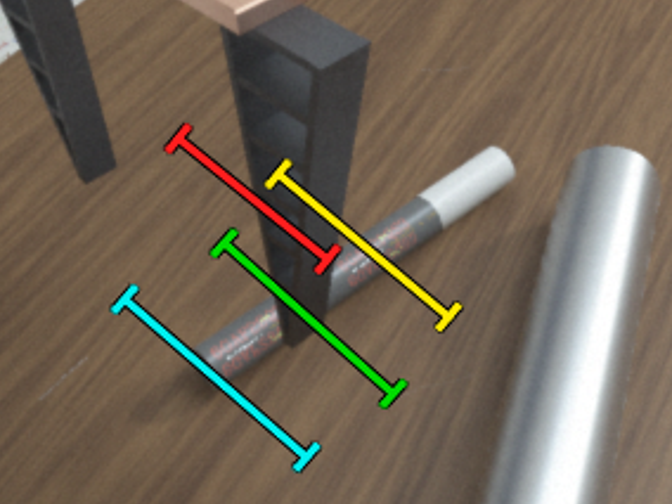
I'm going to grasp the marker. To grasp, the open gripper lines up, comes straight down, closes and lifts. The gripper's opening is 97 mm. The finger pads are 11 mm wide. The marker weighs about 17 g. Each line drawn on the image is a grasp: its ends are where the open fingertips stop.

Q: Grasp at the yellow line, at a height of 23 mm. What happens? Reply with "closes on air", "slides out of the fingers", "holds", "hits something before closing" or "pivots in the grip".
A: closes on air
